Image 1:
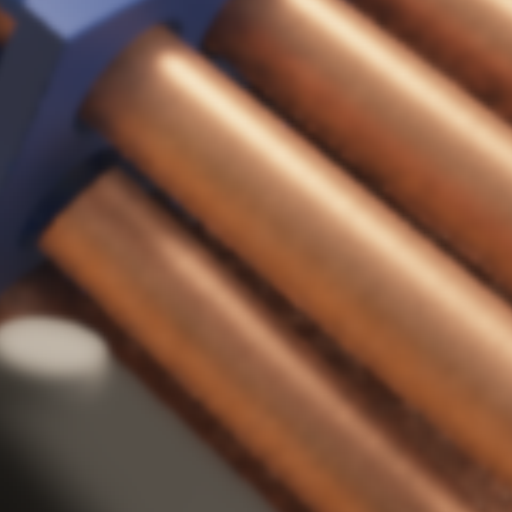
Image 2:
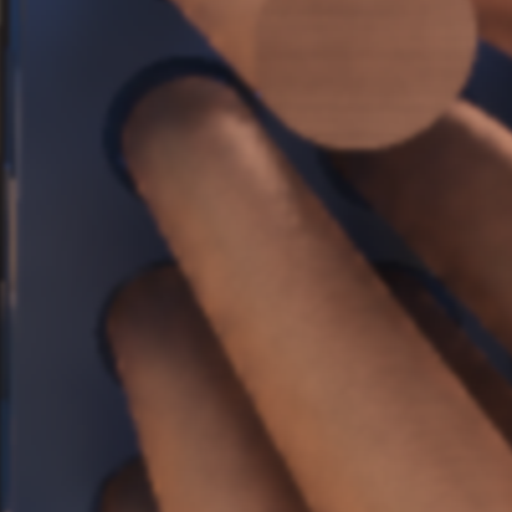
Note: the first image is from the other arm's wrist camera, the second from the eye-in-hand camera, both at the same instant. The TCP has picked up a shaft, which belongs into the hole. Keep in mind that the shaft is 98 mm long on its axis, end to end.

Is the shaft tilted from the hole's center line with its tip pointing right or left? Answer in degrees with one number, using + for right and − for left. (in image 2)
-6
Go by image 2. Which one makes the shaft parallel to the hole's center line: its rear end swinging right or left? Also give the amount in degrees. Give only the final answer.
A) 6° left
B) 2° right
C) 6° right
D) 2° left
A
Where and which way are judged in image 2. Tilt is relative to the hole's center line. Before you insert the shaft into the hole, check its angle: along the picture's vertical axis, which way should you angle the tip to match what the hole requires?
Down
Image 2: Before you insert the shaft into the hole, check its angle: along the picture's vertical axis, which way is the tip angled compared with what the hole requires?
Up
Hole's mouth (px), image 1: (68, 199)
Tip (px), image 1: (77, 206)
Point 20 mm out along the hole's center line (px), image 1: (174, 295)
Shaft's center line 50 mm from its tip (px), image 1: (354, 468)
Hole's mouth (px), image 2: (183, 134)
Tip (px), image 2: (186, 138)
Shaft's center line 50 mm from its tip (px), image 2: (321, 346)
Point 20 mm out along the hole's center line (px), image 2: (211, 178)
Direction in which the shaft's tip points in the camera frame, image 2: [-0.06, -0.39, 0.92]
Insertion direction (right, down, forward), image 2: [0.04, -0.24, 0.97]
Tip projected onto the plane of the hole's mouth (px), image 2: (184, 135)
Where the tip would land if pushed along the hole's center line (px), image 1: (69, 199)
